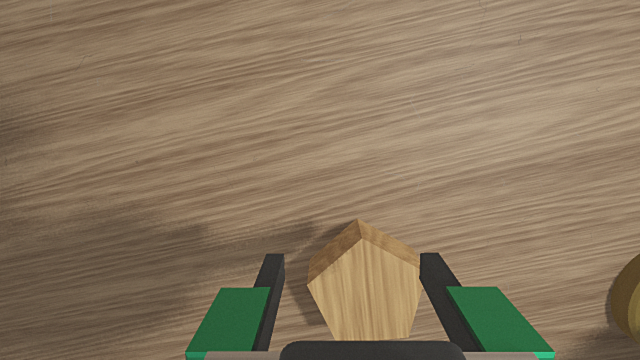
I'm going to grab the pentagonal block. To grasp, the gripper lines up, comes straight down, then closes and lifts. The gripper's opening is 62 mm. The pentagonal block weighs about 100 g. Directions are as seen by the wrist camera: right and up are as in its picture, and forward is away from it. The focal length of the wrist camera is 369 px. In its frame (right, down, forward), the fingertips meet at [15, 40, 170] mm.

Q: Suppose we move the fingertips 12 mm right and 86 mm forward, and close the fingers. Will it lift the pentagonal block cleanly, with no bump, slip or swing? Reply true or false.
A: false

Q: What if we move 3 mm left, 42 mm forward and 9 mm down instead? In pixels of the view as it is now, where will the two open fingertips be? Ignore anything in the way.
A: [286, 264] and [394, 264]

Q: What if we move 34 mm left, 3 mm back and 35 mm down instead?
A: [209, 344] and [346, 344]

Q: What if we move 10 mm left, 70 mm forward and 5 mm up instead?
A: [279, 233] and [374, 232]

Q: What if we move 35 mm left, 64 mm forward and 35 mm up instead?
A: [239, 188] and [336, 187]

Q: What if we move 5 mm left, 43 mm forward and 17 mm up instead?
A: [284, 219] and [391, 218]

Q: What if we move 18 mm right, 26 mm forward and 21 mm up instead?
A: [322, 215] and [439, 214]

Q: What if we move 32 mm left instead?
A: [214, 266] and [348, 265]

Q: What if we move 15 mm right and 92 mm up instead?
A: [316, 67] and [451, 64]
